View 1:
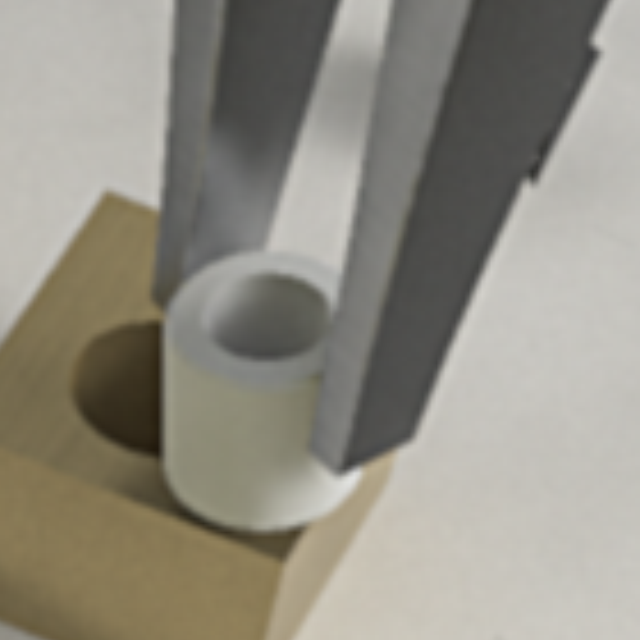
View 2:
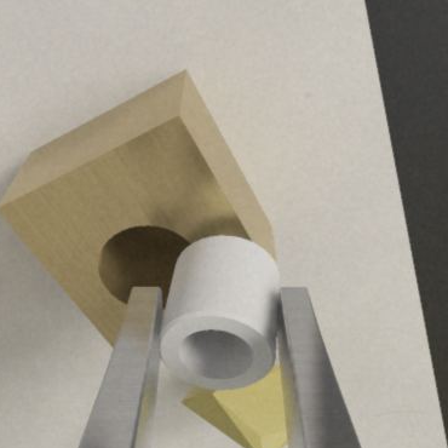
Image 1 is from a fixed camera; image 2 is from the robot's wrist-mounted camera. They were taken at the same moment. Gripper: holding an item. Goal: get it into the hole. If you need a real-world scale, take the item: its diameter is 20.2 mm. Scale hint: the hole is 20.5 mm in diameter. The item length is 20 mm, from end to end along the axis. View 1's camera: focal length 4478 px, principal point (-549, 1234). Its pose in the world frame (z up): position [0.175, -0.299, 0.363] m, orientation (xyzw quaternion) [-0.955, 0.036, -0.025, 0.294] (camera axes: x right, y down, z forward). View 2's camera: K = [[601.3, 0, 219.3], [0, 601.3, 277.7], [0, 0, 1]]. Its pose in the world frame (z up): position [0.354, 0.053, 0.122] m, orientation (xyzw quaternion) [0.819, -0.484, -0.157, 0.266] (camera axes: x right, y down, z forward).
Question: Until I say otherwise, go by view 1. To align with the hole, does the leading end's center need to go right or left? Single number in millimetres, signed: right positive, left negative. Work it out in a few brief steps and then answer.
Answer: Leading end at (263, 458), hole at (165, 389)
Gap along the axis ≈ 2.7 mm
Pushed straight in, it lands at (258, 477)
Its miss has a component of 110.7 px right
Scale that way ≈ 9.62 px/mm
Offset = 110.7 / 9.62 = 11.5 mm
Answer: -11.5
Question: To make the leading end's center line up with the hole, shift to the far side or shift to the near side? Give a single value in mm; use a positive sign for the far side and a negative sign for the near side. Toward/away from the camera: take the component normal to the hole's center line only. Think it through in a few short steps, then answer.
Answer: View 1: leading end at (263, 458), hole at (165, 389)
View 2: leading end at (227, 277), hole at (150, 270)
Let g be the gap along the axis, d the offset away from view 1's camera, and s the offset to the right in view 1
s ≈ 11.5 mm
In view 1 it looks -5.0 mm out along the axis: 0.72 g + 0.69 d - 0.01 s = -5.0
In view 2 it looks -1.1 mm out along the axis: 0.58 g - 0.49 d - 0.65 s = -1.1
Solving: g = 2.7 mm, d = -9.9 mm
Answer: +9.9
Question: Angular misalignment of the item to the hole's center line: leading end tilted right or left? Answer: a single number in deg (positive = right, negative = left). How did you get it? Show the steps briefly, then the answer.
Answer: Leading end at (263, 458)
10 mm back along its center line: (265, 388)
If it were straight, that would be at (280, 389)
The difference has a component of 14.9 px left
At about 9.93 px/mm, that's 14.9 / 9.93 = 1.5 mm
Its rear end leans asin(1.5 / 10) = 9° that way, so its leading end points right
Answer: +9
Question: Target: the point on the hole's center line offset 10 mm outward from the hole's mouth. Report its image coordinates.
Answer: (180, 320)
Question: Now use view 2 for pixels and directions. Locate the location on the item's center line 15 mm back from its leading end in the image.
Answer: (218, 334)
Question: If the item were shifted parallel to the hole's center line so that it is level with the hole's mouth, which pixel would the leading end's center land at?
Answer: (226, 268)
